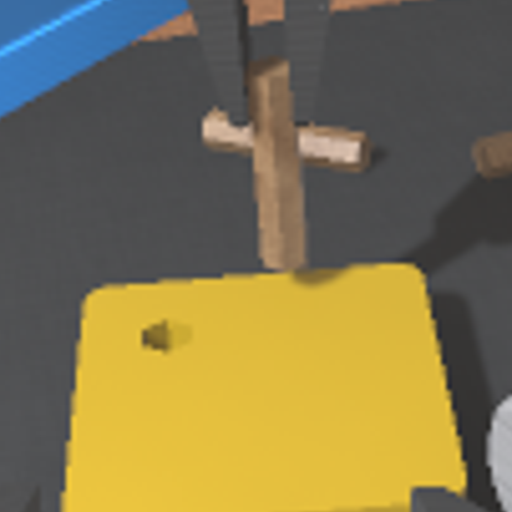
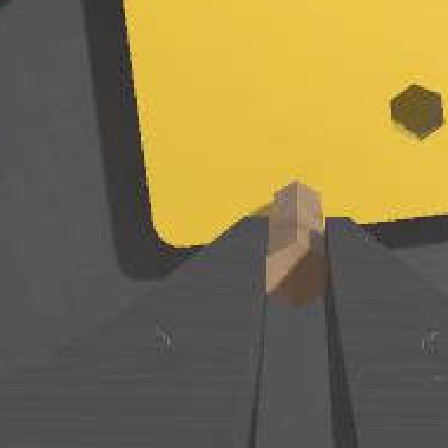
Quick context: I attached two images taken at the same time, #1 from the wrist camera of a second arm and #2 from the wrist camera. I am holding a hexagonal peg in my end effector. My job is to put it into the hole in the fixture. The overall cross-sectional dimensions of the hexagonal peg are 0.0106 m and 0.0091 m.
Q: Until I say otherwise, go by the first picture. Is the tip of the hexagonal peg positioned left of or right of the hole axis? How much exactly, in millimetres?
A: Right, 26.6 mm

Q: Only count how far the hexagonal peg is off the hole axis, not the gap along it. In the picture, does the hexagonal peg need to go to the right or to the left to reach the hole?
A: It needs to go to the left.

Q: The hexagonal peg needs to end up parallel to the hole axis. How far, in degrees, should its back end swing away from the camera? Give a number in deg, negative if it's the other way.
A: 0

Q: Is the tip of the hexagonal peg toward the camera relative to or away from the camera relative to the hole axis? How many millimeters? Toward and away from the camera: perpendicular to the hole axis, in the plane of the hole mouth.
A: Away, 13.0 mm

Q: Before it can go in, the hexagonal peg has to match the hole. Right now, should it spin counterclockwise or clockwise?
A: counterclockwise

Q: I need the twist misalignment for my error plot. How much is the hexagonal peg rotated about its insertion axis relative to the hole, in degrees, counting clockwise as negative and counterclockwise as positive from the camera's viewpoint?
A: -8°

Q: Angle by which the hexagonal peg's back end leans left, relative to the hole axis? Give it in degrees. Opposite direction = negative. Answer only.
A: 0

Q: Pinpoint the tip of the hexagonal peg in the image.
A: x=285, y=258

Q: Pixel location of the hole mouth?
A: x=166, y=335

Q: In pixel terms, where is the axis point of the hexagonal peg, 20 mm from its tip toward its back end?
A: x=279, y=177

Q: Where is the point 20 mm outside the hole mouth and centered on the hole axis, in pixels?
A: x=156, y=255

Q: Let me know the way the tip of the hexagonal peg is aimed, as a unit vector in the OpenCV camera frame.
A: [0.09, 0.88, 0.47]

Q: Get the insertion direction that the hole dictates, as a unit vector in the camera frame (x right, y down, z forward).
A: [0.09, 0.88, 0.47]

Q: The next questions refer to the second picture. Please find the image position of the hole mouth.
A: x=417, y=112

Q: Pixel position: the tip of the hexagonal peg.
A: x=297, y=207

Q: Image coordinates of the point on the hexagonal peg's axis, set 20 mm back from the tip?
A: x=296, y=233

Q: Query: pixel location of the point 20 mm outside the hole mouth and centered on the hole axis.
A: x=428, y=128

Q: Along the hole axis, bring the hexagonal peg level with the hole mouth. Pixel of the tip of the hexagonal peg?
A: x=297, y=198

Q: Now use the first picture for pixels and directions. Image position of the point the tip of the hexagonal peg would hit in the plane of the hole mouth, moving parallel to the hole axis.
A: x=287, y=289

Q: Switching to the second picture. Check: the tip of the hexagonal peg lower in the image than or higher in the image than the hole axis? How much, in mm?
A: Lower, 17.3 mm

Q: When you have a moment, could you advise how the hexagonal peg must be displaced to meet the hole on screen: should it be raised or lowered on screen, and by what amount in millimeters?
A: Raised, 17.3 mm

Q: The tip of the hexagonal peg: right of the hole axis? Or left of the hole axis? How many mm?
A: Left, 24.1 mm

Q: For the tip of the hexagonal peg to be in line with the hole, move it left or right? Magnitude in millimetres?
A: Right, 24.1 mm
